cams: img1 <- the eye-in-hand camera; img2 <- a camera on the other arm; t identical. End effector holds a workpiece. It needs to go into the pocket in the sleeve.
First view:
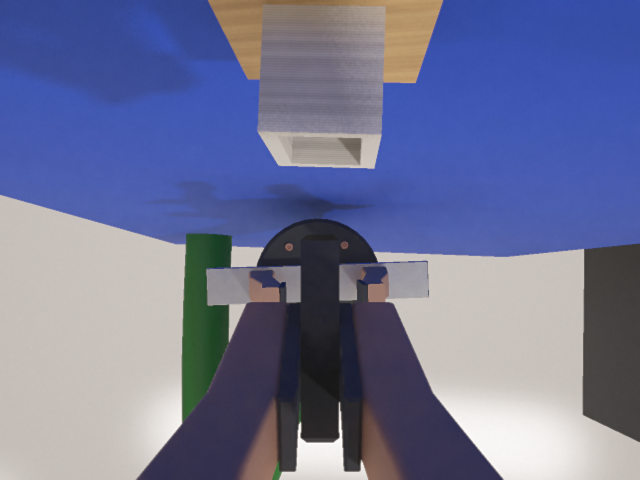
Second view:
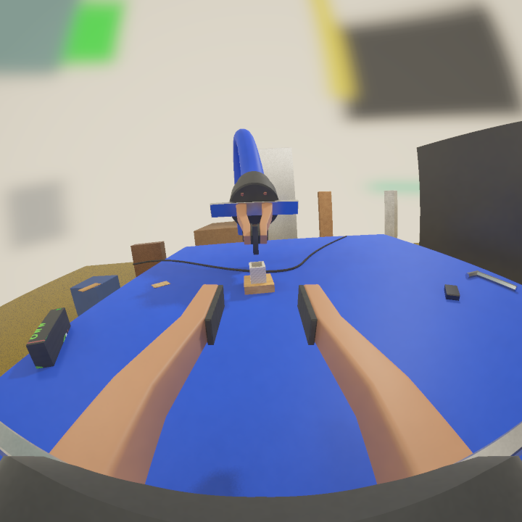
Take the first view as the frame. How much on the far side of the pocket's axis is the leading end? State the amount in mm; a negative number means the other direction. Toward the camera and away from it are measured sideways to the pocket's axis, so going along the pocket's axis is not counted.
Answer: 4.3
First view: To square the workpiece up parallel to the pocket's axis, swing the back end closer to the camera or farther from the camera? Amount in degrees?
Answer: 0 degrees
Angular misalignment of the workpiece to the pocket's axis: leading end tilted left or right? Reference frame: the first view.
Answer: Left
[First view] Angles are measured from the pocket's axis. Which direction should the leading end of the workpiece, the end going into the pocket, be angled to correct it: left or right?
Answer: right
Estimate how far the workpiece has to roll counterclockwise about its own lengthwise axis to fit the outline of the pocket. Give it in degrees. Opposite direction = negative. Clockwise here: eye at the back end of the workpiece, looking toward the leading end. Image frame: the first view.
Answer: 3
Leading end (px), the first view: [320, 237]
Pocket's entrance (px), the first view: [323, 152]
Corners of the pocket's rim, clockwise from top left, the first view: [277, 136], [362, 138], [360, 165], [291, 163]
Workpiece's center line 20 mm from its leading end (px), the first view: [320, 350]
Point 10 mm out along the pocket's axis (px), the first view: [321, 209]
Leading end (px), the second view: [256, 253]
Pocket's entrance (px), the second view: [256, 264]
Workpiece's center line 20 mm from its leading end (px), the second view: [255, 237]
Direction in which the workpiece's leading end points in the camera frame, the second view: [0.03, 0.97, 0.24]
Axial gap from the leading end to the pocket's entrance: 14.5 mm
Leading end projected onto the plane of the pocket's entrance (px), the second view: [256, 265]
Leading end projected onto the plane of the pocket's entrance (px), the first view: [322, 157]
